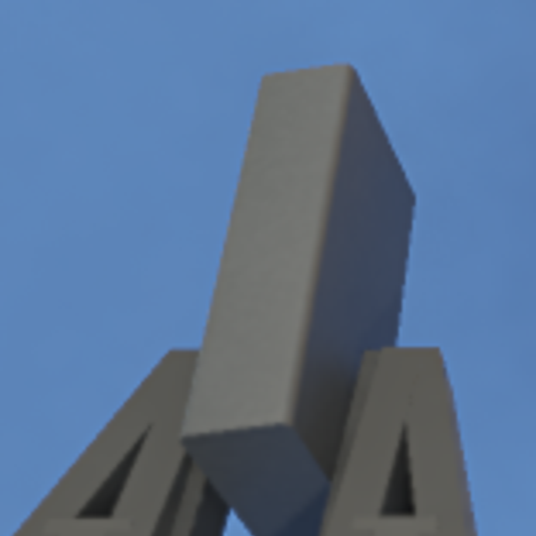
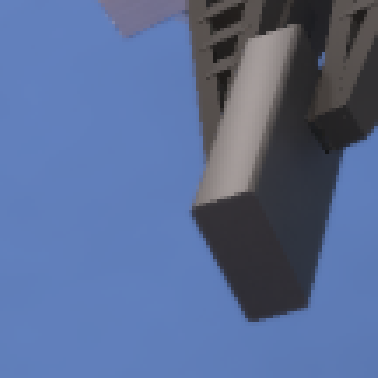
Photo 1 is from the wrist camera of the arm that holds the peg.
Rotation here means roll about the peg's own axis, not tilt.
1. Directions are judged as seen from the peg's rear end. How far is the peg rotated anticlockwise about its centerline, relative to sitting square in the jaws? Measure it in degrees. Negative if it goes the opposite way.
7

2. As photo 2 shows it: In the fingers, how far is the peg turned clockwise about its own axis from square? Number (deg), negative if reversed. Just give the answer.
7

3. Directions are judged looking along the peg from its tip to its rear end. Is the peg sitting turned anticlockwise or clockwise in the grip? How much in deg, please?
7° clockwise

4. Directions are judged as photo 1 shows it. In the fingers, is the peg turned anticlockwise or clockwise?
anticlockwise
